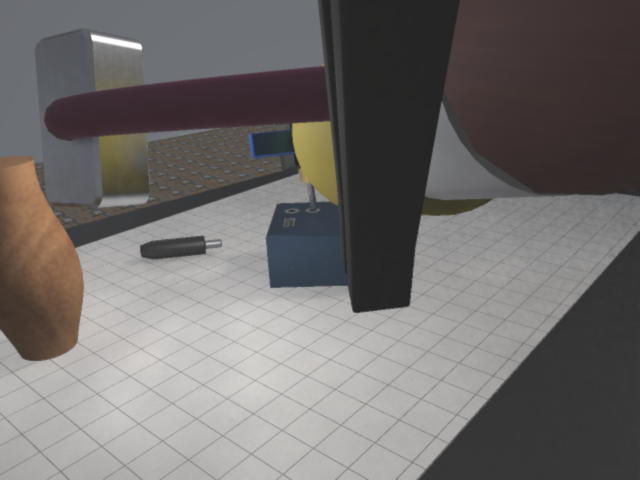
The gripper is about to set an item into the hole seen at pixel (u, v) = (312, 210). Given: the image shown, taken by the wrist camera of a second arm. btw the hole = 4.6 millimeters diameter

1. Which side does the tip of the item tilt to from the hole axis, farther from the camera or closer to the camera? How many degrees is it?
Can't tell exactly from this view: somewhere between 22° closer and 9° farther. I'd look again from closer, or from another side.
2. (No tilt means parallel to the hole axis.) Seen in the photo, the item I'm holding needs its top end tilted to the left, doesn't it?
No
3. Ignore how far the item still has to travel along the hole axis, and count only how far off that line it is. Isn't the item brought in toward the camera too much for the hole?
Yes
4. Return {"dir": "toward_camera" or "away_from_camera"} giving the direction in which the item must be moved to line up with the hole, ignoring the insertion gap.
{"dir": "away_from_camera"}
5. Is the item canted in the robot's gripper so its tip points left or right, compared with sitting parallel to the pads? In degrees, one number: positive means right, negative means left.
6
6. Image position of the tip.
[314, 209]
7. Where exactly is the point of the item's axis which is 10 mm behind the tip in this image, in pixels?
[311, 193]
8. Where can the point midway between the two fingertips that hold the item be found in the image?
[304, 158]
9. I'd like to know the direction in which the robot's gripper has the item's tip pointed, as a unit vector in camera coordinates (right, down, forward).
[0.16, 0.93, 0.34]
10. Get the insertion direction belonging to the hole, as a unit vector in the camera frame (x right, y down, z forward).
[0.05, 0.93, 0.37]
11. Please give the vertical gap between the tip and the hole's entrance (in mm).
2
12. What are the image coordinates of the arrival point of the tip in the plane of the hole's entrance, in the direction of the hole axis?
[314, 212]
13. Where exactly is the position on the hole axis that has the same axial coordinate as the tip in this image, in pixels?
[312, 206]
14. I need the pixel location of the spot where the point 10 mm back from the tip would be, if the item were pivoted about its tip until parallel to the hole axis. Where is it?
[313, 193]
